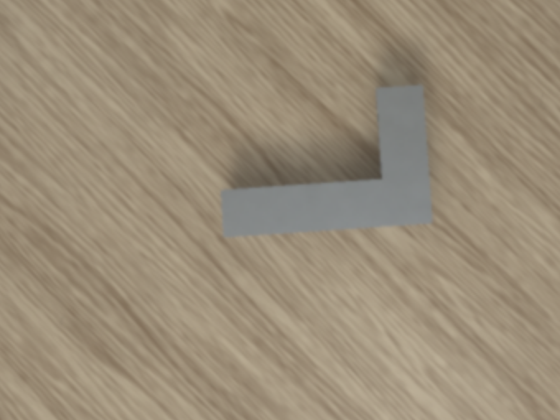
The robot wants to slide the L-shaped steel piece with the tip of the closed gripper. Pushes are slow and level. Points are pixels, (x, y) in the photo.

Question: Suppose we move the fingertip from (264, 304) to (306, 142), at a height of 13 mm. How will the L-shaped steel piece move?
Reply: It slides, and turns clockwise by about 45° (seen from above).
